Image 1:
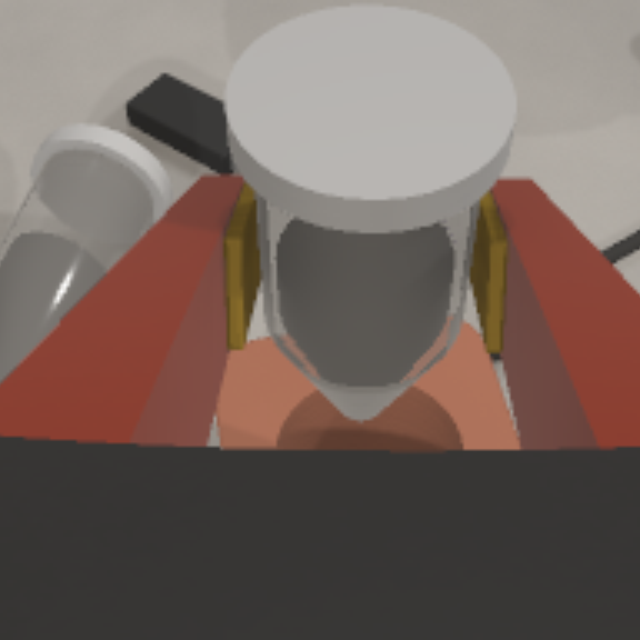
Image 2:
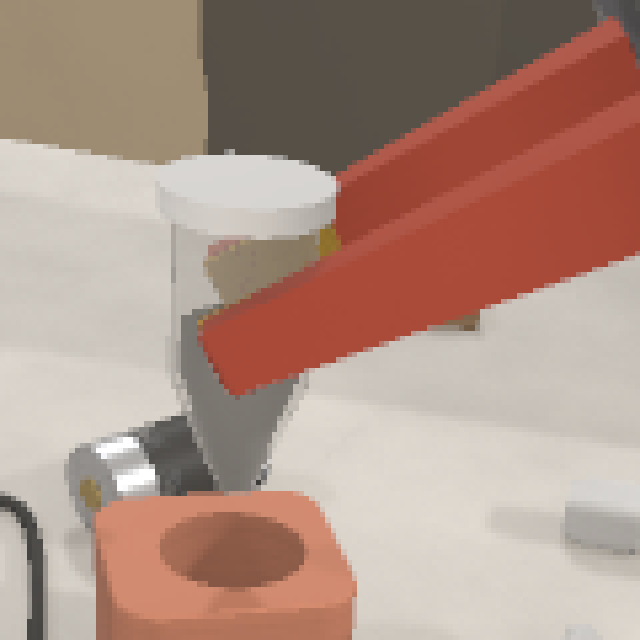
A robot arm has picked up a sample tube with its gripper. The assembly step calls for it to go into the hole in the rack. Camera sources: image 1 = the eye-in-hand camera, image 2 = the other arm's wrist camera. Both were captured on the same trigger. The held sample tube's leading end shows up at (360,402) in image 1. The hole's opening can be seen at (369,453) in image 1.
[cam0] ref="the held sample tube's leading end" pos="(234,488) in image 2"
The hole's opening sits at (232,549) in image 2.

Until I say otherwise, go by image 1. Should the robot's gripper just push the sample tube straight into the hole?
No. Shift the sample tube 2 mm right. Then push it straight in.
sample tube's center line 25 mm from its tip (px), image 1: (363,307)
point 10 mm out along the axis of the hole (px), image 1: (370,422)
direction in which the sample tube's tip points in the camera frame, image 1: [-0.02, 0.74, 0.67]
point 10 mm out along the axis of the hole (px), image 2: (234,509)
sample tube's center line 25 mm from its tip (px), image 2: (239,379)
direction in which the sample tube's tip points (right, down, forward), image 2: [-0.07, 0.83, 0.55]
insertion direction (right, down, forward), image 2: [-0.06, 0.83, 0.56]
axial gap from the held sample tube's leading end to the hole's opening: 16 mm
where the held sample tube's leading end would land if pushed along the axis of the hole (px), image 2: (232,553)
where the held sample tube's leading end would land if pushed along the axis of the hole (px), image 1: (359,453)
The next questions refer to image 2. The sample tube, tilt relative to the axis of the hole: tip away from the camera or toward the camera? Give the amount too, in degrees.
1 deg toward
